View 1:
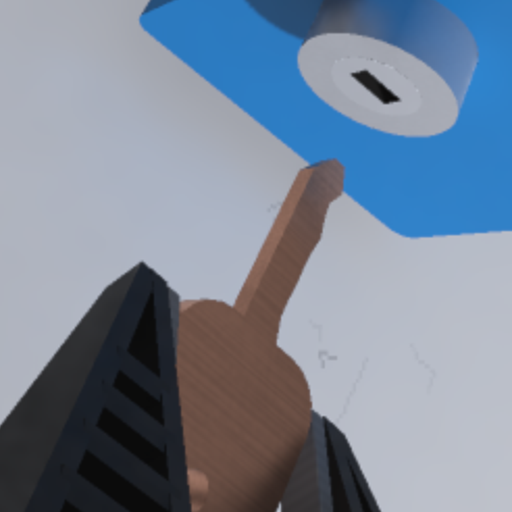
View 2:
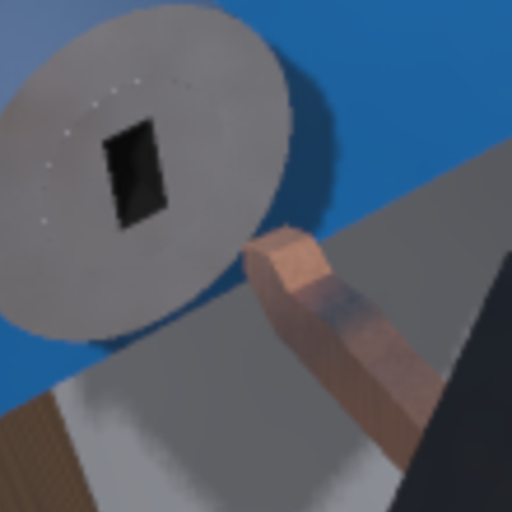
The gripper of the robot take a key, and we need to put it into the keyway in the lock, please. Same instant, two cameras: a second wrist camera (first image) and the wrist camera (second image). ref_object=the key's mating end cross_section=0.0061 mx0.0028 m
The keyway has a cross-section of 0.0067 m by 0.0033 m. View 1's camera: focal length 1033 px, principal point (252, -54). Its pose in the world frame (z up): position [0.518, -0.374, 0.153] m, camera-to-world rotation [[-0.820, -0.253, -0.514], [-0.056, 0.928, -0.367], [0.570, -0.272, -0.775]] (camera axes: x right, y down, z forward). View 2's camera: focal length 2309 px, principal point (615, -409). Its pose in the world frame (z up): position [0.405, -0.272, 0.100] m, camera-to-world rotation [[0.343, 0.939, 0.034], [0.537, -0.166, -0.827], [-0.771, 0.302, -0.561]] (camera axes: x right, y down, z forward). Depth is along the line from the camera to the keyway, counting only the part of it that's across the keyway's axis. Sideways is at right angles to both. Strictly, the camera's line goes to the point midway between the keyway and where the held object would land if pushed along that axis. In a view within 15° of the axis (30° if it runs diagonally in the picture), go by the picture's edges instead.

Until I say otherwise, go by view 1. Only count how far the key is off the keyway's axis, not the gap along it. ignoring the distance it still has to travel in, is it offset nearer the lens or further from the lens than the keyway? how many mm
further from the lens, 1.7 mm
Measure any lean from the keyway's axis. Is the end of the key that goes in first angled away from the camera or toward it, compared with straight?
away
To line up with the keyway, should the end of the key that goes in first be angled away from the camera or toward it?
toward
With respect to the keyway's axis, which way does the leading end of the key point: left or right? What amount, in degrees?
Right, 2 degrees
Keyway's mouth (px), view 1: (375, 87)
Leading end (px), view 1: (332, 164)
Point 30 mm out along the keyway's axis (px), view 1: (284, 303)
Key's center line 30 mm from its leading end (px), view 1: (225, 394)
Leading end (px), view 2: (265, 248)
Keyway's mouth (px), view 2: (135, 174)
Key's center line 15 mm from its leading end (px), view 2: (408, 401)
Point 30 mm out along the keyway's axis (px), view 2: (423, 438)
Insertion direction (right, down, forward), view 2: [-0.63, -0.26, 0.73]
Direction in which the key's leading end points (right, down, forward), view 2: [-0.61, -0.32, 0.73]
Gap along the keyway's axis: 11.4 mm
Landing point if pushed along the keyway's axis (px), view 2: (166, 160)
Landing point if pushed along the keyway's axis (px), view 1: (364, 89)
